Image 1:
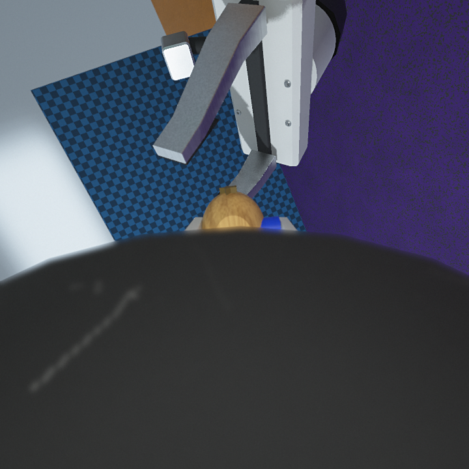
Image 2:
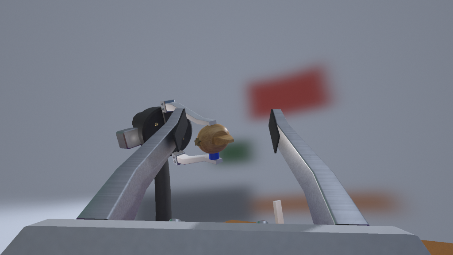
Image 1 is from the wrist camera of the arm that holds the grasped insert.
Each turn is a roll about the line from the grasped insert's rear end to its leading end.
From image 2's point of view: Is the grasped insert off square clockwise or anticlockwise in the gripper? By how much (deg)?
Clockwise, 6.3 degrees
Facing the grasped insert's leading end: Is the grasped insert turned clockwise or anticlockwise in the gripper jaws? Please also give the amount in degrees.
Clockwise, 6.3 degrees
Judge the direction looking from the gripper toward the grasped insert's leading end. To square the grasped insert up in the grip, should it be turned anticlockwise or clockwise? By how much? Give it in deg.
Clockwise, 6.3 degrees
